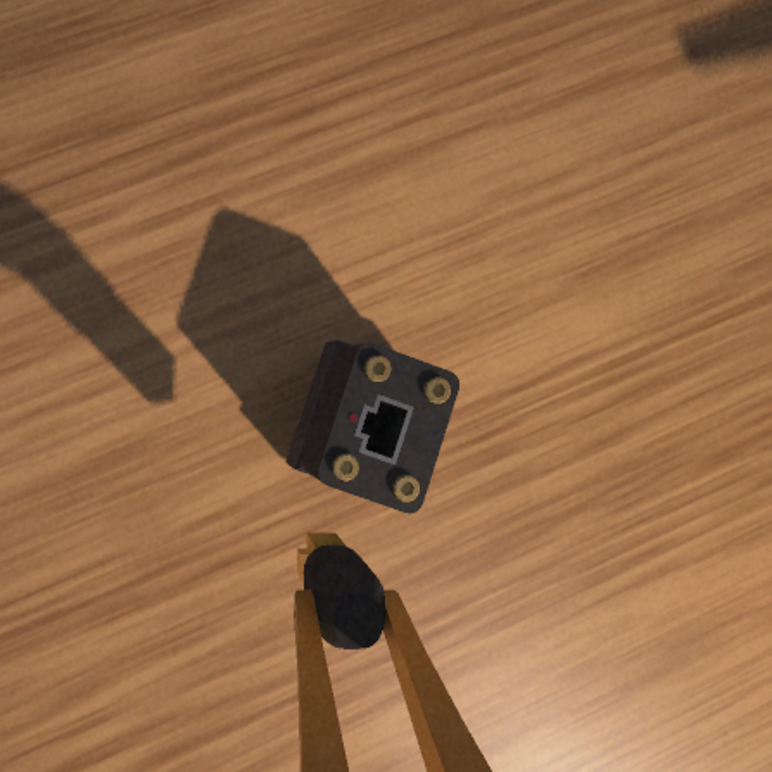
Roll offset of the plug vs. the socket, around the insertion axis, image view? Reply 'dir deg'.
ccw 19
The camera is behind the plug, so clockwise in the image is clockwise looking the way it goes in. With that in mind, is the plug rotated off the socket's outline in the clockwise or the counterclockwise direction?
It's rotated off in the counterclockwise direction.
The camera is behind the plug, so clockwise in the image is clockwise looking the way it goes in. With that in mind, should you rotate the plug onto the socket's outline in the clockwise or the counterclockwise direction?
Rotate it in the clockwise direction.
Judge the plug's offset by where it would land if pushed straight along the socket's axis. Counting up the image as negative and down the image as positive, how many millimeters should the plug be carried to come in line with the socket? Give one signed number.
-28 mm
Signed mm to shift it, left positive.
-17 mm
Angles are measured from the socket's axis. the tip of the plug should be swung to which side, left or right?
left
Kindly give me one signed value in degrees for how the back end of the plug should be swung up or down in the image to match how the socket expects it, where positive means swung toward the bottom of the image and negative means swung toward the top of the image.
+2°
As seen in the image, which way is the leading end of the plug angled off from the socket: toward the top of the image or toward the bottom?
bottom
